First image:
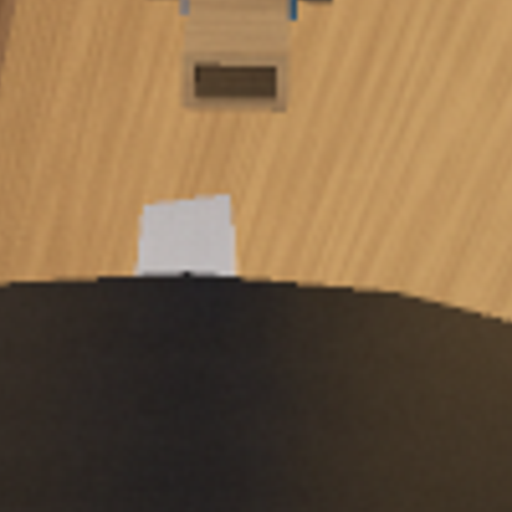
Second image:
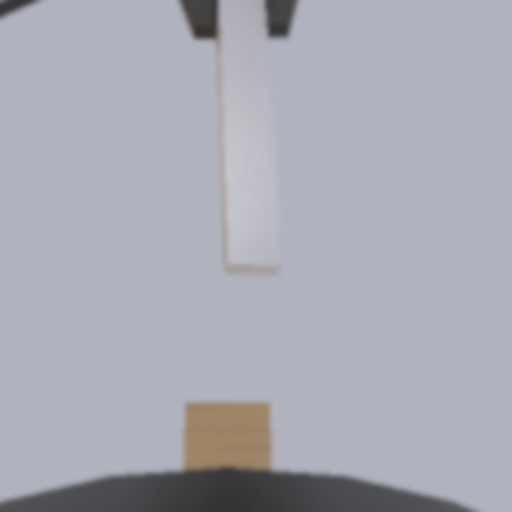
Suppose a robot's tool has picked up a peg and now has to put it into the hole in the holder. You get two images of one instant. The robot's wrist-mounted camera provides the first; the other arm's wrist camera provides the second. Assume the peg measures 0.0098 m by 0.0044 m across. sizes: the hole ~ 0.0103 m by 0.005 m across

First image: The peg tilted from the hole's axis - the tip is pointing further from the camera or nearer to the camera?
further
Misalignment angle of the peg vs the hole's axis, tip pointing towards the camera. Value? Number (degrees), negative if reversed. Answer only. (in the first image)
-17
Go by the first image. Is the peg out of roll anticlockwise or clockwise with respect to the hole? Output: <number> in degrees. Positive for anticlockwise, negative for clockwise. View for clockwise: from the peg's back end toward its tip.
9
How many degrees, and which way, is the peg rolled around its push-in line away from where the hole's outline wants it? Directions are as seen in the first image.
9° counterclockwise.
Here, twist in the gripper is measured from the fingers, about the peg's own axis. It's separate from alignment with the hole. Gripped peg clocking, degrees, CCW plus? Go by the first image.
+9°
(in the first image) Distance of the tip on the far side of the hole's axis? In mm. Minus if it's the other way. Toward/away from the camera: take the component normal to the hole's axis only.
0.0
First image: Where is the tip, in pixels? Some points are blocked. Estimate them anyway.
x=189, y=218
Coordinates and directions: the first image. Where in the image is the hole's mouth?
x=235, y=82
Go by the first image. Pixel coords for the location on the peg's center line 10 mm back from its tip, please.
x=188, y=247
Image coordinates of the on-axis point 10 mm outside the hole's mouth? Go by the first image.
x=234, y=124
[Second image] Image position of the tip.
x=253, y=270
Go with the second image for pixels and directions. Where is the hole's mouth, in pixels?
x=227, y=415
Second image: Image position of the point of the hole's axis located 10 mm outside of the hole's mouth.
x=227, y=364
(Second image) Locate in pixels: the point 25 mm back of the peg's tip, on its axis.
x=247, y=150
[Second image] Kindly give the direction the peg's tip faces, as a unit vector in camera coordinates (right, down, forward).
[0.03, 0.93, -0.35]
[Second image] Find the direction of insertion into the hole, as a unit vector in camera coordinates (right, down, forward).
[0.00, 0.79, -0.61]
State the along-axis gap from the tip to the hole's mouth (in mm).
30.5 mm
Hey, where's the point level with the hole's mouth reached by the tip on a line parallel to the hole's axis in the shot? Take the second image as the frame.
x=255, y=415
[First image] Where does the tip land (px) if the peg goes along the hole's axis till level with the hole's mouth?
x=199, y=80
